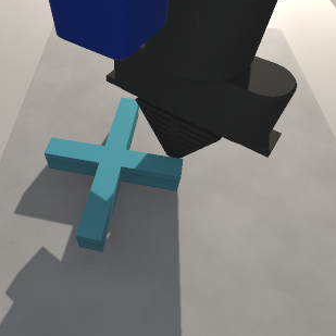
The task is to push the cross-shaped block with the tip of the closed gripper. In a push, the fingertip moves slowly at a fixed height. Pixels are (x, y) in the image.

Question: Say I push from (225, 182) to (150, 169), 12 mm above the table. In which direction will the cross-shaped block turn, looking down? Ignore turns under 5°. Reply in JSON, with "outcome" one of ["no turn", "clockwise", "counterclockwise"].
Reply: {"outcome": "no turn"}
